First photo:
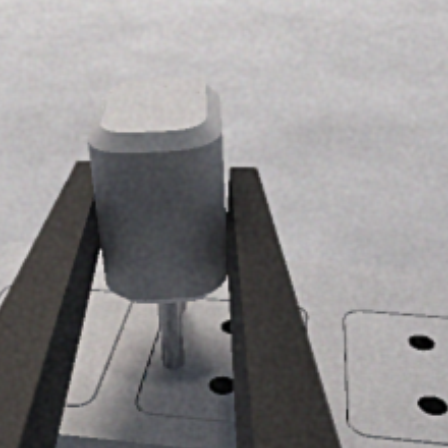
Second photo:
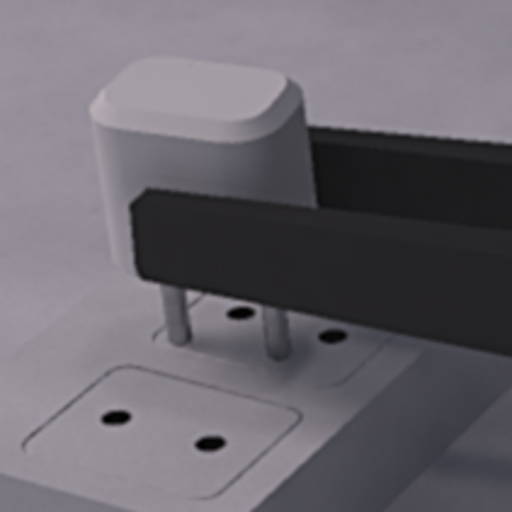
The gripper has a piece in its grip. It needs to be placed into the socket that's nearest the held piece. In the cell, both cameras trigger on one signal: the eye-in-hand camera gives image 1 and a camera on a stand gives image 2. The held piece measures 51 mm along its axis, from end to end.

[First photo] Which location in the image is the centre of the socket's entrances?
(228, 354)
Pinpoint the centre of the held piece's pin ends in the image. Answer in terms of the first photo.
(175, 335)
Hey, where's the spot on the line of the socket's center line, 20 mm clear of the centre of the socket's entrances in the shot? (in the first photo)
(229, 270)
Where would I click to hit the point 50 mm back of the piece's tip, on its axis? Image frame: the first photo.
(156, 109)
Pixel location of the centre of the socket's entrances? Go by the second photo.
(286, 324)
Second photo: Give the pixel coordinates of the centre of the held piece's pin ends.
(230, 348)
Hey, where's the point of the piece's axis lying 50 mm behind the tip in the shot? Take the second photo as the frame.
(195, 94)
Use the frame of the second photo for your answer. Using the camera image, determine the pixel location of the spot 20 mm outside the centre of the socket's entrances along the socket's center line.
(277, 224)
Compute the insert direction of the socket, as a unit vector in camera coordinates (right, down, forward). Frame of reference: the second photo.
[0.03, 0.84, 0.54]
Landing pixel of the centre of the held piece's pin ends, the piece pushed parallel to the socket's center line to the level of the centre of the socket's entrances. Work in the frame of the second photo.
(230, 349)
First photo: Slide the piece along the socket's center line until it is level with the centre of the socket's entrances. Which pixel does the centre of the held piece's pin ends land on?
(175, 336)
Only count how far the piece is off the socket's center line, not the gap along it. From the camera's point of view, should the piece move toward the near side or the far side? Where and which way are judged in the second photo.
Toward the far side.
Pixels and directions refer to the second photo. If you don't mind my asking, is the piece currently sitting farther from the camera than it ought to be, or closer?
closer
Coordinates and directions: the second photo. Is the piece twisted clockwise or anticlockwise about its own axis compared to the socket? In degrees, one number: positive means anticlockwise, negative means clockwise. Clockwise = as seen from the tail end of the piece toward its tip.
8
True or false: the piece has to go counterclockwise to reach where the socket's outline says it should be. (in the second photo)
False.
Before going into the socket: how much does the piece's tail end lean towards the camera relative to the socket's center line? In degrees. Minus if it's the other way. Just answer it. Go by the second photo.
2
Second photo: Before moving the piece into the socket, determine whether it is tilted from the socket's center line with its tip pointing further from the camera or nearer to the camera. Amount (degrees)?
further, 2°
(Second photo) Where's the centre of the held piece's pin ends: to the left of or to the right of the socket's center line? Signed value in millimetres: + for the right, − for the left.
-10.2
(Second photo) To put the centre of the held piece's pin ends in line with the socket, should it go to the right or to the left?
right
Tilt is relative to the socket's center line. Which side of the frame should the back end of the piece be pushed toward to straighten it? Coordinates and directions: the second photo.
Right
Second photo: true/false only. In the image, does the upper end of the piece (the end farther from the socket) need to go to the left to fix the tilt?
false
